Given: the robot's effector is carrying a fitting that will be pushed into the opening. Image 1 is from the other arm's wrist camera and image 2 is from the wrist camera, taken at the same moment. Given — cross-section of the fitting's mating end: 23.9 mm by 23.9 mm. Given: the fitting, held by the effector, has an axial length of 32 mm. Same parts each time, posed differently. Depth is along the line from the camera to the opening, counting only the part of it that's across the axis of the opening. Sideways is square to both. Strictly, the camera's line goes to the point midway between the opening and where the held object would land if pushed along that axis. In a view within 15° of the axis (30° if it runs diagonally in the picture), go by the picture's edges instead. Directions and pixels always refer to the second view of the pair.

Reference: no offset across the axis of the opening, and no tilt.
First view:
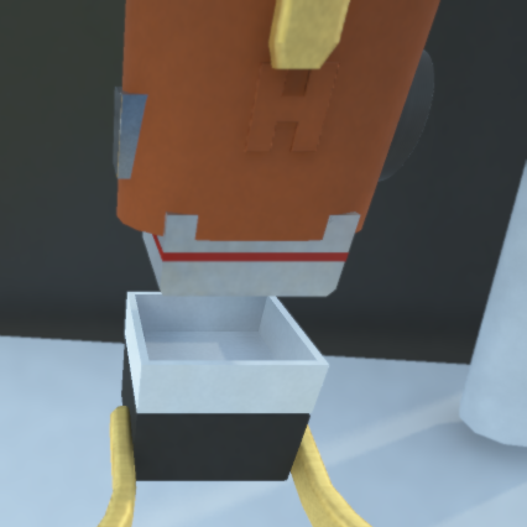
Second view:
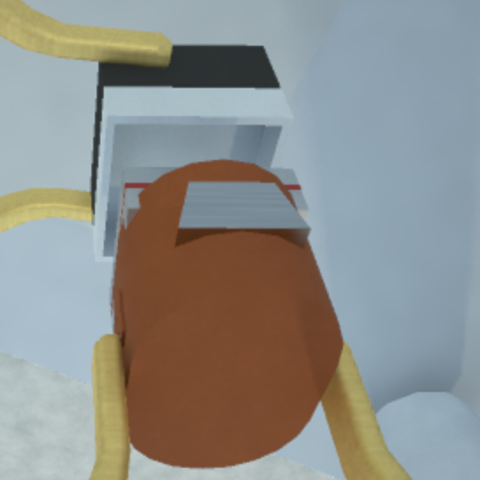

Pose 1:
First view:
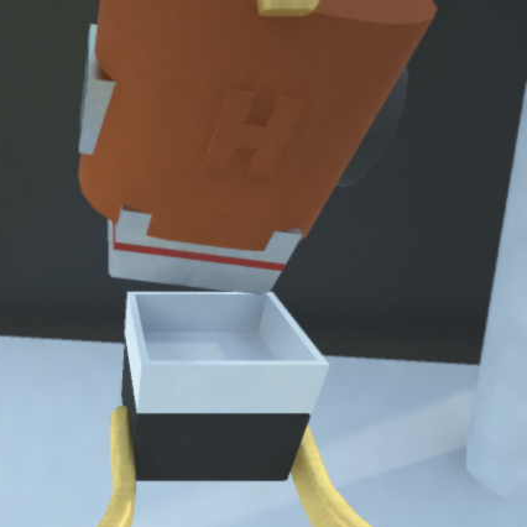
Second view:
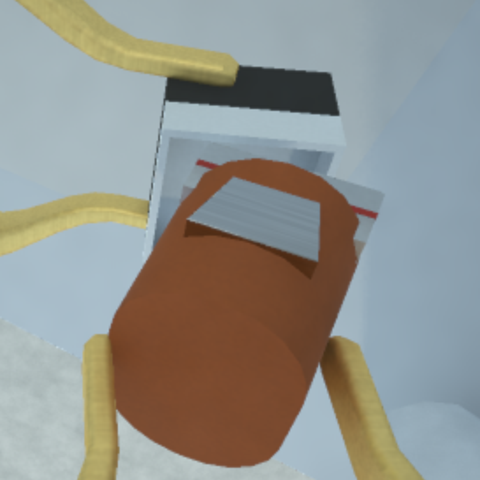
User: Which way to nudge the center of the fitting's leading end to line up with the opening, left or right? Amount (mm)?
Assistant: Left, 6.0 mm
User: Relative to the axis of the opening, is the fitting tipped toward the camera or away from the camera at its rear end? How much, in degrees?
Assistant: Away, 2 deg
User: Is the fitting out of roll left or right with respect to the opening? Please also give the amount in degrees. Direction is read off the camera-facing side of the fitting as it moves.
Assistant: 0 deg
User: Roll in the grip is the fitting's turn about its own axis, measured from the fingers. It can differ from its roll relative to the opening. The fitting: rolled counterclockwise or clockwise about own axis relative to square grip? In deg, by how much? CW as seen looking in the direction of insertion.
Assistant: Counterclockwise, 3 deg
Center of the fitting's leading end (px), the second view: (274,228)
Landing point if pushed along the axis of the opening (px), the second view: (270,180)

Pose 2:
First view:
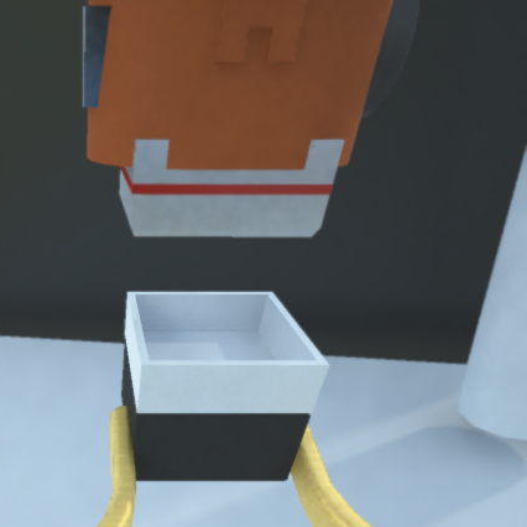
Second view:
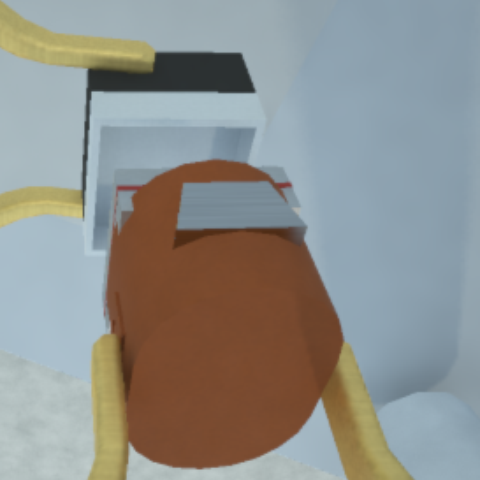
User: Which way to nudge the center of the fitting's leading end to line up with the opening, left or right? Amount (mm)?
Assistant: Left, 1.3 mm
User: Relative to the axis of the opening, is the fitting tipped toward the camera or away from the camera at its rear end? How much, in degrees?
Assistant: Away, 1 deg
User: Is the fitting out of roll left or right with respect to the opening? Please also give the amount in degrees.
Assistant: 0 deg
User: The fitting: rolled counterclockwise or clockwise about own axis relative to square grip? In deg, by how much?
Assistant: 0 deg
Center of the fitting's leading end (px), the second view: (183,232)
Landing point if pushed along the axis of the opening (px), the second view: (171,171)

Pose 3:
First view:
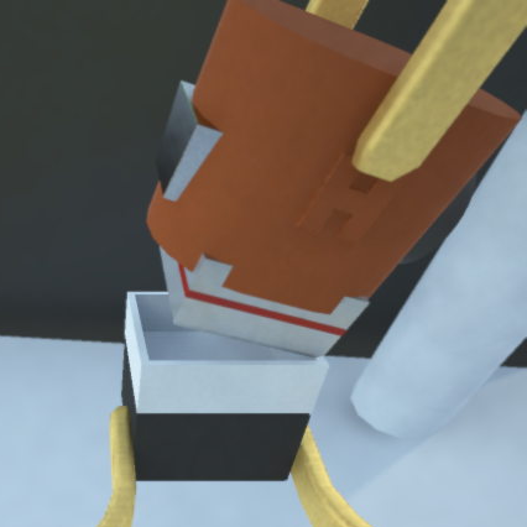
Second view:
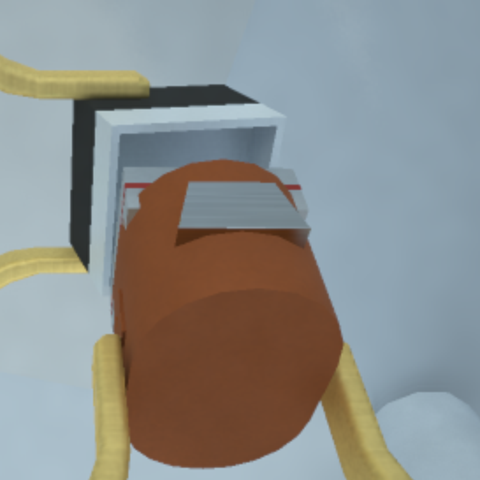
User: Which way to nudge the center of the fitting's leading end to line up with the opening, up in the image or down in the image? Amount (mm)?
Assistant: Up, 2.0 mm
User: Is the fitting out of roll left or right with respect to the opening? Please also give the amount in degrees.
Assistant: Left, 1 deg
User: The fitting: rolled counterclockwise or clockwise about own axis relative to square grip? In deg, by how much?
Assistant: 0 deg
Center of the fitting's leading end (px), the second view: (192,232)
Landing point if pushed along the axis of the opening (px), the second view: (179,219)

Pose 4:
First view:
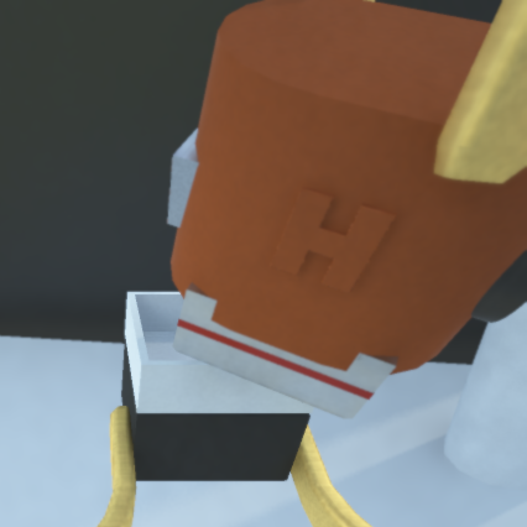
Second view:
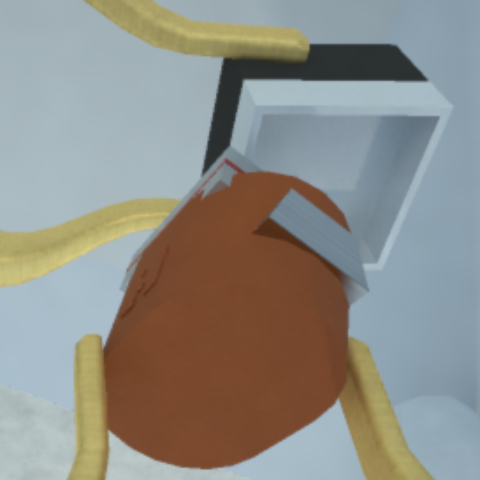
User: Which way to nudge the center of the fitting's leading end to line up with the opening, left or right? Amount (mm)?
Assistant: Right, 13.9 mm
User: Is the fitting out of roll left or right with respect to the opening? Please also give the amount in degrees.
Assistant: Right, 29 deg
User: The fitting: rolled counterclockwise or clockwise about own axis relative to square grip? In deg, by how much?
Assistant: Clockwise, 29 deg
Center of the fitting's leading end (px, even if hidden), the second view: (240,245)
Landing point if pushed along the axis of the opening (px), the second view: (234,227)
